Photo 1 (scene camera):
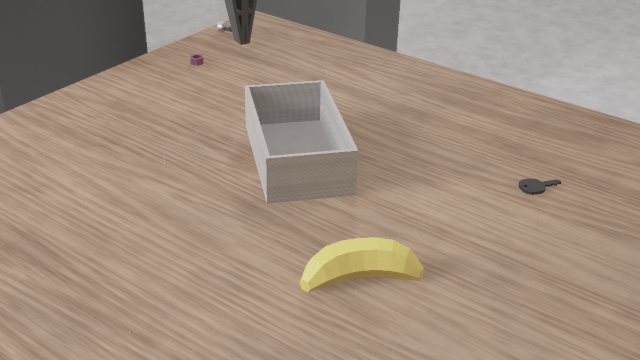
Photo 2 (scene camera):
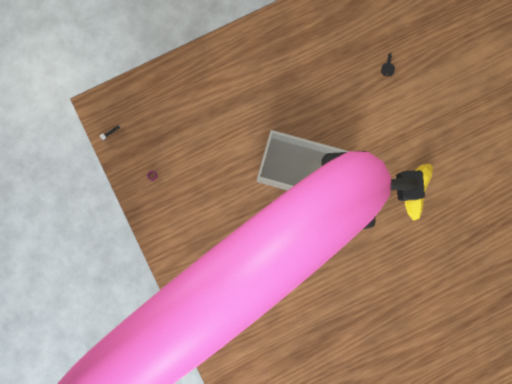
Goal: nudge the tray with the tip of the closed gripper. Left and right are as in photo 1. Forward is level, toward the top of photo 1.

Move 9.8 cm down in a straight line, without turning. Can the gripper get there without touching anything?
Yes
